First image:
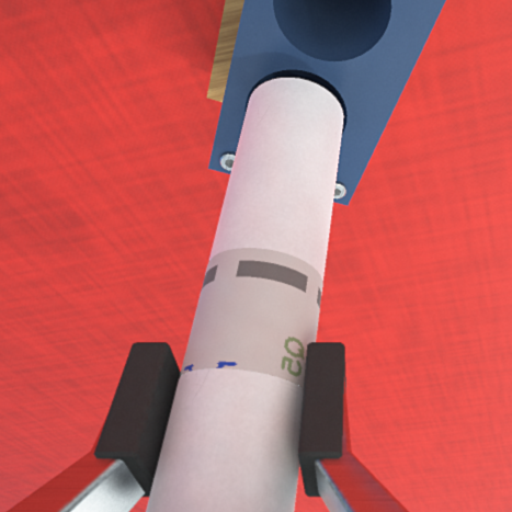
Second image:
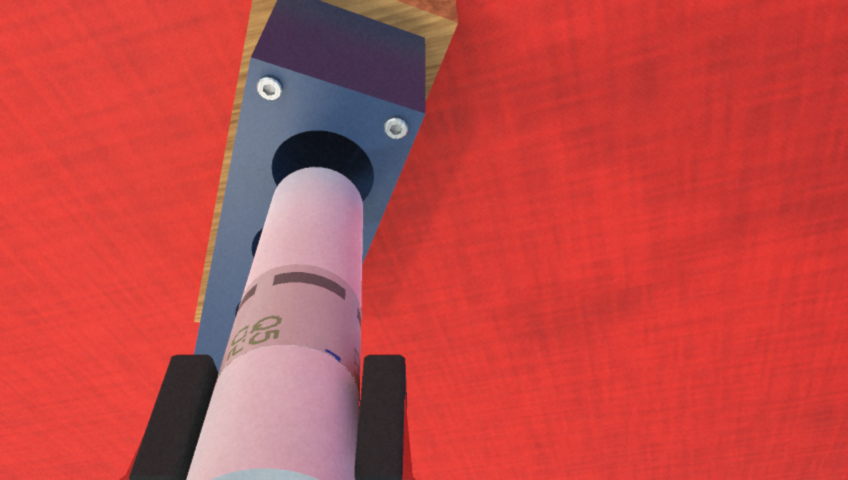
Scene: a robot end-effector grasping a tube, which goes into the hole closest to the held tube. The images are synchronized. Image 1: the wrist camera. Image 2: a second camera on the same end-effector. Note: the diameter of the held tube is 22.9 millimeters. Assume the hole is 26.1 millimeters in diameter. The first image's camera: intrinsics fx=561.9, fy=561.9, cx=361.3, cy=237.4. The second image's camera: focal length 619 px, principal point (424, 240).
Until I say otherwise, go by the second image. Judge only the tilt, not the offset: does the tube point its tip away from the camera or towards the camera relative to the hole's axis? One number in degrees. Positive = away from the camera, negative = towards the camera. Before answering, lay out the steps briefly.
If it were straight, the tube would be seen about 40° from end-on
It's seen about 27° from end-on
Its rear end leans 40 - 27 = 13° towards the camera, so its tip points away from the camera
So: 13
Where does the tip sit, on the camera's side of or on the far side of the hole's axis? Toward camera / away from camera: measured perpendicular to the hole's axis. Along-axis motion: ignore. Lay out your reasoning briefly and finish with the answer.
The second image: tip at (318, 207), hole at (323, 174)
The first image: tip at (296, 111), hole at (296, 115)
Let g be the gap along the axis, d the offset away from the second image's camera, and s the offset to the right in the second image
s ≈ 0.4 mm
In the second image it looks 8.4 mm out along the axis: 0.6 g + 0.8 d = 8.4
In the first image it looks -1.1 mm out along the axis: 0.57 g - 0.82 d - 0.06 s = -1.1
Solving: g = 6.4 mm, d = 5.7 mm
So: Far side
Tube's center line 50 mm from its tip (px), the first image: (261, 298)
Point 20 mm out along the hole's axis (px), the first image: (289, 165)
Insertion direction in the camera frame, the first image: [0.00, -0.73, 0.69]
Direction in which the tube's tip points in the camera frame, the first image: [0.08, -0.85, 0.52]
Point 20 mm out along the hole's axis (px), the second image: (312, 224)
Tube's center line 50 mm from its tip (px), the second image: (298, 329)
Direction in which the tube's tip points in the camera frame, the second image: [-0.08, -0.50, 0.86]
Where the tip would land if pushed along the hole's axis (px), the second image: (321, 191)
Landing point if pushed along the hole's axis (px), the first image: (298, 96)
